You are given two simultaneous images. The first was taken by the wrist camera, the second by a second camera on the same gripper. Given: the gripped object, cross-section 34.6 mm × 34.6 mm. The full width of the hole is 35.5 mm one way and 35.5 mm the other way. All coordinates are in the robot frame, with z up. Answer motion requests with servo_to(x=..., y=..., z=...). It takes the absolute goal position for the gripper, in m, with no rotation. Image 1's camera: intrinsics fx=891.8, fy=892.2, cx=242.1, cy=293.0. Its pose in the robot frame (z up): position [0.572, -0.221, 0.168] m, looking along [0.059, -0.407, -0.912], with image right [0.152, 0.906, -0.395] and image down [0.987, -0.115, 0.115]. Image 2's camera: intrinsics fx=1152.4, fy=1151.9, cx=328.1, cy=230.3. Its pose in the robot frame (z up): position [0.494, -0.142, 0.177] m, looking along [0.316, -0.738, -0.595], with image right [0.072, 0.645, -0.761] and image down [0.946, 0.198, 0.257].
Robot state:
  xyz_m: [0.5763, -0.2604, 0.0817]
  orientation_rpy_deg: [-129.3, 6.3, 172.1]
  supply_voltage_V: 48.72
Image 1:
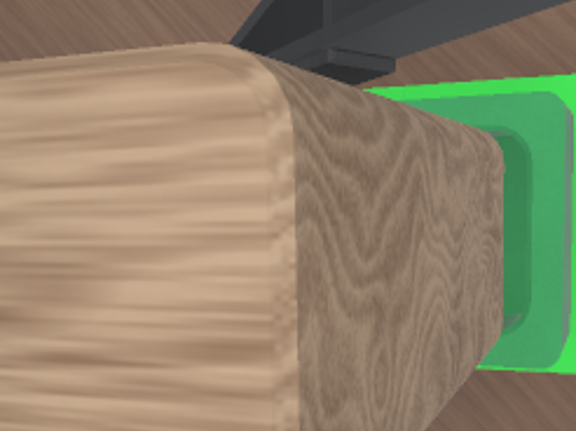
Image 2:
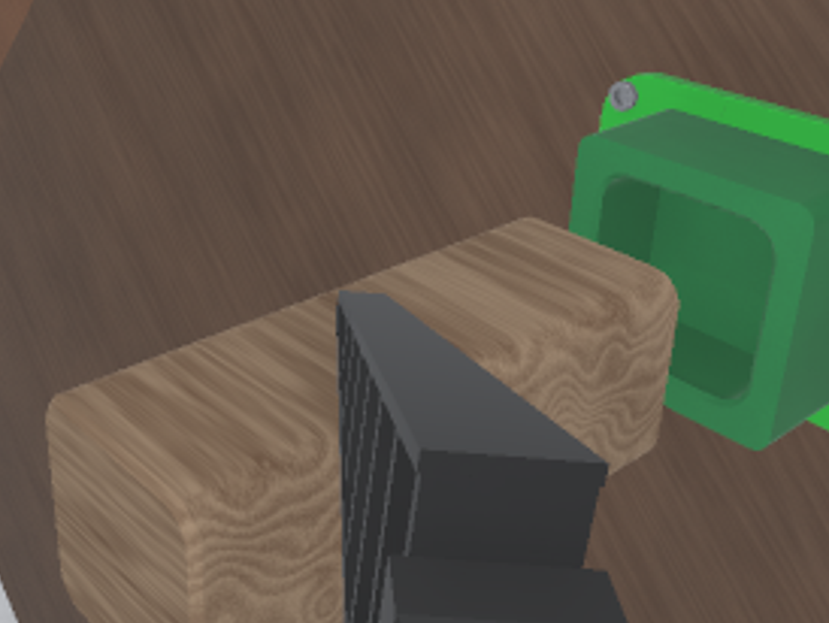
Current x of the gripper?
0.5763 m
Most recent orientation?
[-129.3, 6.3, 172.1]
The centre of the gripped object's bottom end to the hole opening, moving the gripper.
servo_to(x=0.5760, y=-0.2603, z=0.0573)
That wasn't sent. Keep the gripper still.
servo_to(x=0.5763, y=-0.2604, z=0.0817)
